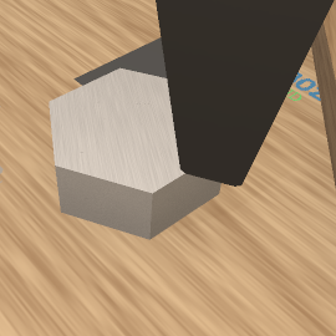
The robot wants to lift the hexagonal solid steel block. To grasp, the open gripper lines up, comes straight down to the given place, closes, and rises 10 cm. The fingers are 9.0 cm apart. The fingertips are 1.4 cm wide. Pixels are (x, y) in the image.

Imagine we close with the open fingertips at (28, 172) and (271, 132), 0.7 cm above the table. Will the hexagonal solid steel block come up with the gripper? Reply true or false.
true
